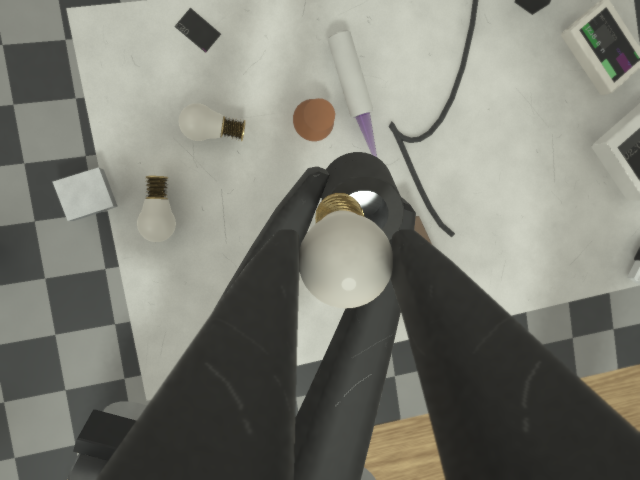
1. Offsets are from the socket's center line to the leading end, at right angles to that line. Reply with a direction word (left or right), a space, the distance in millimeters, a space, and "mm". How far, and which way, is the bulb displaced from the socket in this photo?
left 6.9 mm
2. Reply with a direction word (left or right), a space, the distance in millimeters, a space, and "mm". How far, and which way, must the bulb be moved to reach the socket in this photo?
right 6.9 mm
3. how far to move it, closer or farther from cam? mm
farther, 2.4 mm
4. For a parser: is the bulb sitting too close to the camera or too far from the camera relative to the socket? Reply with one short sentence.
It is too close to the camera.
